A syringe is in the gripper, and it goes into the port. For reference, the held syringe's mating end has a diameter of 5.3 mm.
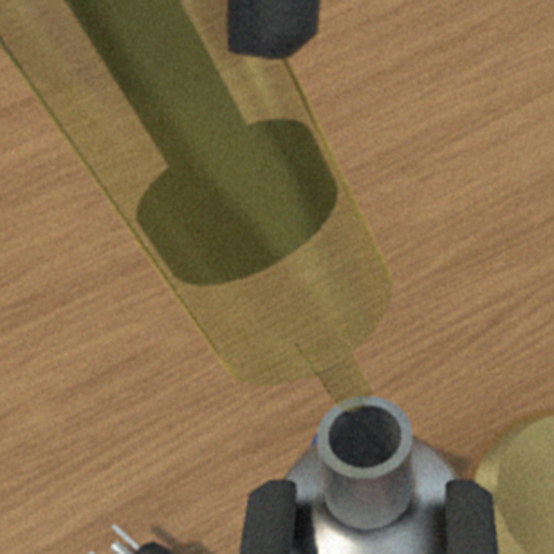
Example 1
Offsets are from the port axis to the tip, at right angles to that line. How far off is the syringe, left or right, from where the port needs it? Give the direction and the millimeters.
1.0 mm left

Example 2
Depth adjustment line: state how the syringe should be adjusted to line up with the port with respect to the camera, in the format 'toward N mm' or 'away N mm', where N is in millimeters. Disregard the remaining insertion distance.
away 0.6 mm

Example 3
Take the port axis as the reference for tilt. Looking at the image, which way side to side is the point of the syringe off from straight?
Right

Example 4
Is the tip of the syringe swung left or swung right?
It's swung right.

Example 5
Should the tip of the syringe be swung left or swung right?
It should be swung left.

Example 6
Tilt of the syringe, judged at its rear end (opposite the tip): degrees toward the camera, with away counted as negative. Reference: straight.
-8°

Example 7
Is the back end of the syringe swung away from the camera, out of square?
Yes

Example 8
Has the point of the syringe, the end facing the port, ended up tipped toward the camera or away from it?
Toward the camera
